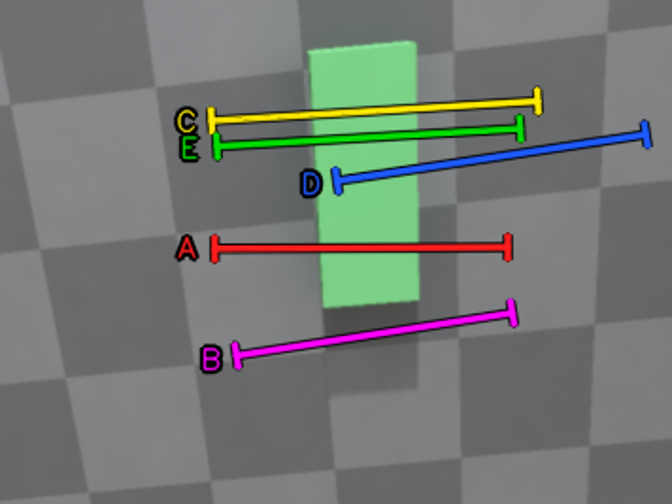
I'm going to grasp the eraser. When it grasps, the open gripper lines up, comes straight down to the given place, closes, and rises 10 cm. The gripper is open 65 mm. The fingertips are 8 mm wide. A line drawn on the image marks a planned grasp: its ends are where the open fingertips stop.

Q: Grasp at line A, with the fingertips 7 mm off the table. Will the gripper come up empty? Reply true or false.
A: false
